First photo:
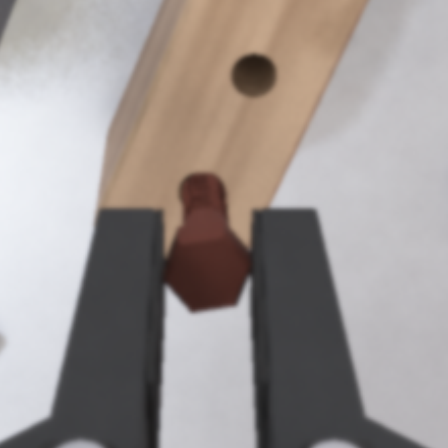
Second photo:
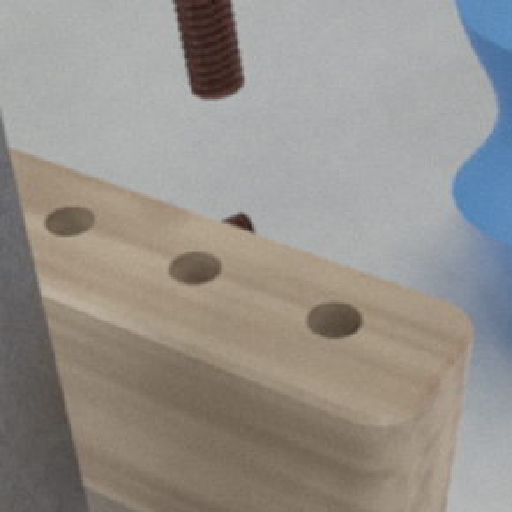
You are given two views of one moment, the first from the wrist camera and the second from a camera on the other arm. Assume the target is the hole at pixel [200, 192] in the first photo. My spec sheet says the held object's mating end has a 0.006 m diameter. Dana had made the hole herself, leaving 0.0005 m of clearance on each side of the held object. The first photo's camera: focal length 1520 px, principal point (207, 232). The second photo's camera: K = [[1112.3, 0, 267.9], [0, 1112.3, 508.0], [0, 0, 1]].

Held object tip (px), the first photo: (204, 191)
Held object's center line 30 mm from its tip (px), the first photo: (207, 266)
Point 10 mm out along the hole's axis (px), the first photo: (200, 219)
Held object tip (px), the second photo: (217, 86)
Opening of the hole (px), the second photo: (334, 320)
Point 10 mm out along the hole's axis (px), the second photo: (336, 254)
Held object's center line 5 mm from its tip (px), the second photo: (209, 40)
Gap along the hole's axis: 30.0 mm
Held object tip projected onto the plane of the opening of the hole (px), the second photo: (231, 308)
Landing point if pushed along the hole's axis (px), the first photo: (203, 113)

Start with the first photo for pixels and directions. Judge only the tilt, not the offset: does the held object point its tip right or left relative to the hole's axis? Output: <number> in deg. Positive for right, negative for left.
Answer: -1

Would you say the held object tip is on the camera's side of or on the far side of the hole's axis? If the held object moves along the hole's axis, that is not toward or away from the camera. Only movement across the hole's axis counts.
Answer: Camera's side

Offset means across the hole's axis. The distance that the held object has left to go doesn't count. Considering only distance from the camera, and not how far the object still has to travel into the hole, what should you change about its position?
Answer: Move it farther from the camera

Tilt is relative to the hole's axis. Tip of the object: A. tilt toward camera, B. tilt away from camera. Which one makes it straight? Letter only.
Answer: A

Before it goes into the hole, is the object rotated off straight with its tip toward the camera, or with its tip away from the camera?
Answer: It's rotated with its tip away from the camera.

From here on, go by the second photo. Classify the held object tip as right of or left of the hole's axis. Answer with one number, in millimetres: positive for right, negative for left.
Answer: -13.0
